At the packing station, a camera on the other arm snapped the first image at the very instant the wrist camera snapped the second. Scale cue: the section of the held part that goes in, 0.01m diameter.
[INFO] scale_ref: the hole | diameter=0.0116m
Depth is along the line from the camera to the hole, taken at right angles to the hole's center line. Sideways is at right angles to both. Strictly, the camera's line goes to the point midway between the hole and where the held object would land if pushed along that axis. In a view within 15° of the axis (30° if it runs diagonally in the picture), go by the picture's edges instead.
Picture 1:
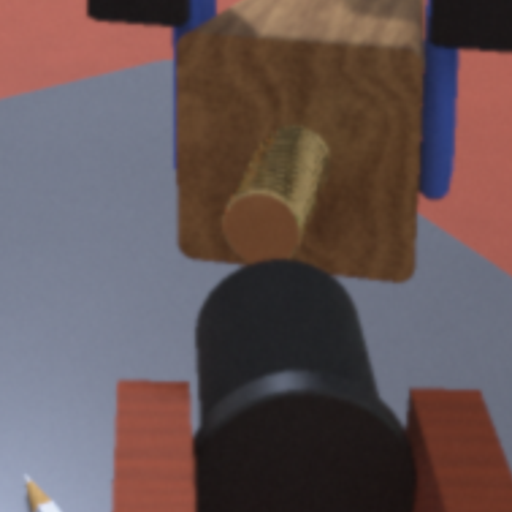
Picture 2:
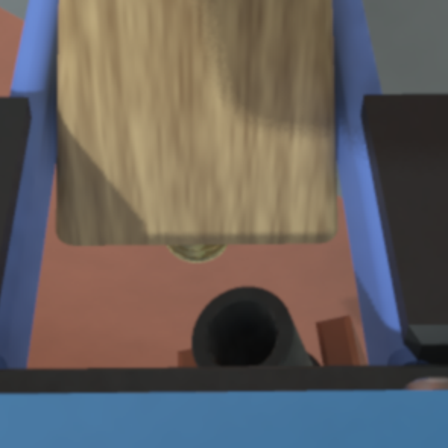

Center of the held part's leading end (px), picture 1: (261, 229)
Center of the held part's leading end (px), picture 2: (196, 233)
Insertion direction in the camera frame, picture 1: [0.04, 0.28, -0.96]
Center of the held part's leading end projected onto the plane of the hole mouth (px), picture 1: (280, 346)
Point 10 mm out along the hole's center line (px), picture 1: (269, 283)
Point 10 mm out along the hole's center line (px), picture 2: (224, 301)
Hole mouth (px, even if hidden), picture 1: (277, 331)
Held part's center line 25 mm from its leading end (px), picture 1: (300, 149)
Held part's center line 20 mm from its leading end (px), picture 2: (196, 141)
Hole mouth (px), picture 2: (241, 334)
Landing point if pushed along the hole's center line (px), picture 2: (242, 323)

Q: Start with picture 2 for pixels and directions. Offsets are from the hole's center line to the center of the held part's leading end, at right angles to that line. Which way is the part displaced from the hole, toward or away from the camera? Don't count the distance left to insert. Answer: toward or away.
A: away
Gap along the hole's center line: 26.0 mm
